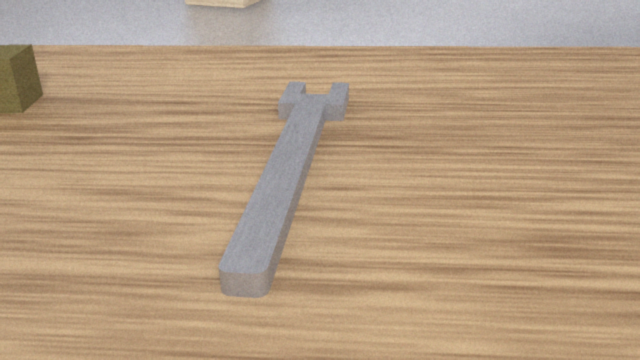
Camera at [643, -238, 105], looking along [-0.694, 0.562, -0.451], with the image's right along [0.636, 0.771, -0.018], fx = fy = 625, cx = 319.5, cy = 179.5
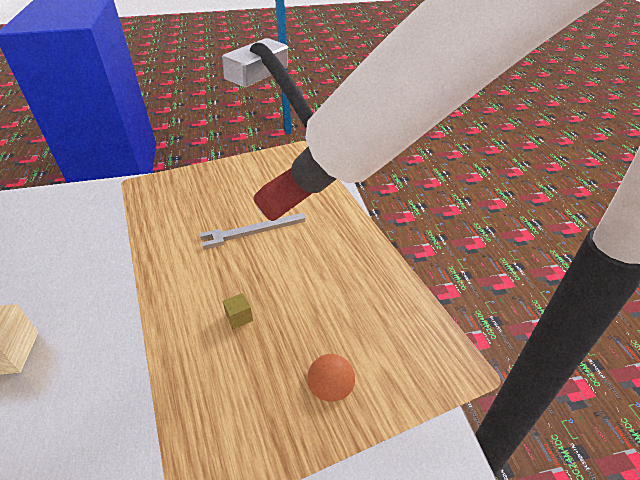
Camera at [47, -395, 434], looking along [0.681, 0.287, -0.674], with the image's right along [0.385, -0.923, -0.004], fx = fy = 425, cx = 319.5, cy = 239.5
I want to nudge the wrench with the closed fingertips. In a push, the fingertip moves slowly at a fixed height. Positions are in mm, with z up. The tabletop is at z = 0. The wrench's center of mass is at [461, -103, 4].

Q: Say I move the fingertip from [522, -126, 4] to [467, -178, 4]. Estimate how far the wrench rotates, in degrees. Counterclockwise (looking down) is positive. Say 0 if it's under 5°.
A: -35
